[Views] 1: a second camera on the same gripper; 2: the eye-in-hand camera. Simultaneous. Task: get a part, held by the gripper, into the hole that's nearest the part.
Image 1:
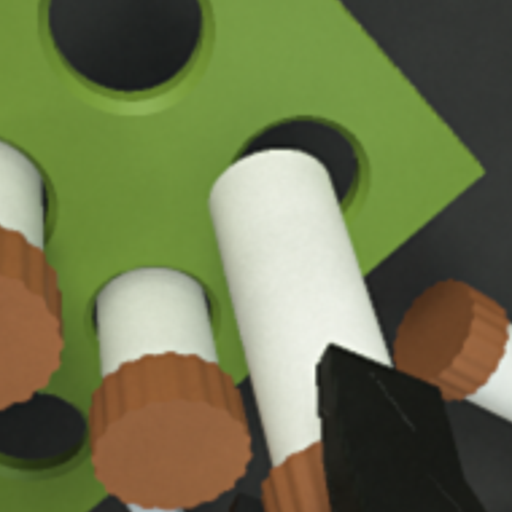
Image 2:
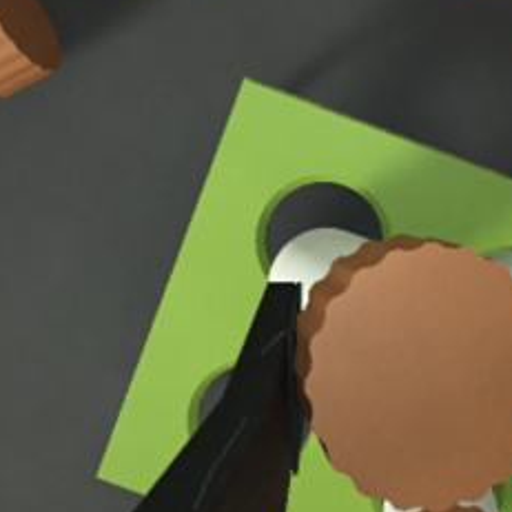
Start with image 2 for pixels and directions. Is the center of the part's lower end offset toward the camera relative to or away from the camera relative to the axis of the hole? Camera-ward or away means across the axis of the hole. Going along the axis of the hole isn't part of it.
Away
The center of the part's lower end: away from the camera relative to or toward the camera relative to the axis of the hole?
Away
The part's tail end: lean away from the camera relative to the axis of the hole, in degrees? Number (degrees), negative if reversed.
-12.1
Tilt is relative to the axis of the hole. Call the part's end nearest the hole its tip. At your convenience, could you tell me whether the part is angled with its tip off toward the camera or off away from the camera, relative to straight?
Away
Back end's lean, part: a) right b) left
a
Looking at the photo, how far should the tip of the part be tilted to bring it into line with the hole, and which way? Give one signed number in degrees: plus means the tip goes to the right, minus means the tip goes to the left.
10.6°
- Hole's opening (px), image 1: [298, 186]
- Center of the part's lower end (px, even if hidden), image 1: [269, 194]
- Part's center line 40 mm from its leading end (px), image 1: [313, 347]
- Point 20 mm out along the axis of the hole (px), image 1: [317, 236]
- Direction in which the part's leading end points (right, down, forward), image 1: [-0.24, -0.87, 0.44]
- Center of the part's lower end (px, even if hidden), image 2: [324, 285]
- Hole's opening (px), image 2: [323, 242]
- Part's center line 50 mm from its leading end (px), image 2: [374, 325]
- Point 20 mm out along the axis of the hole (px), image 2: [317, 265]
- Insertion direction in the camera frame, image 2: [0.00, -0.08, 1.00]
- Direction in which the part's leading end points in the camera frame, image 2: [-0.22, 0.09, 0.97]
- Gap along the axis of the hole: 7.2 mm
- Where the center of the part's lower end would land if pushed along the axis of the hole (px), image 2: [326, 276]
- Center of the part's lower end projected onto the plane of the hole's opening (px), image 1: [263, 177]
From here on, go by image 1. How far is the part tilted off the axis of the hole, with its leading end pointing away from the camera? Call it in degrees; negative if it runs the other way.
-15.9
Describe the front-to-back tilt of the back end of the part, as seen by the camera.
Leaning away from the camera
